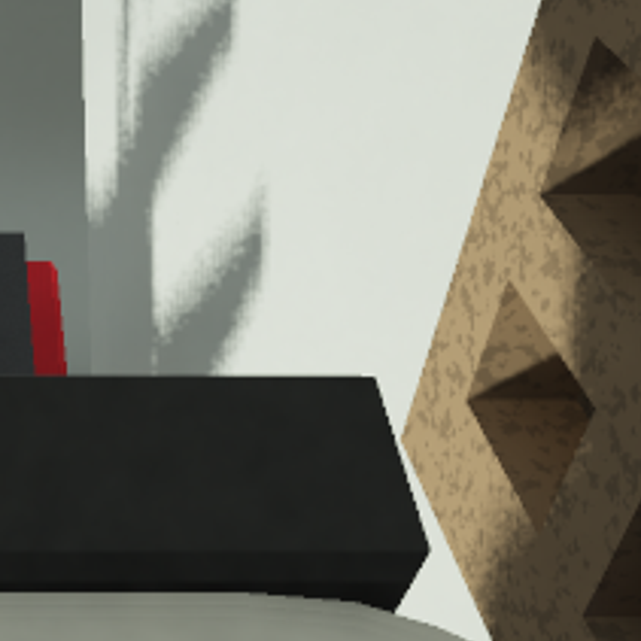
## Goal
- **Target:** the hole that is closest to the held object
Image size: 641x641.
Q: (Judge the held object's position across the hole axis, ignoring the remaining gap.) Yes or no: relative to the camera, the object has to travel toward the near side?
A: Yes
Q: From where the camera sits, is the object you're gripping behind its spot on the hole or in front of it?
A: Behind
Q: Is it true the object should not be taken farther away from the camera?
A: Yes
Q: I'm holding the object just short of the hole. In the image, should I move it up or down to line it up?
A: down
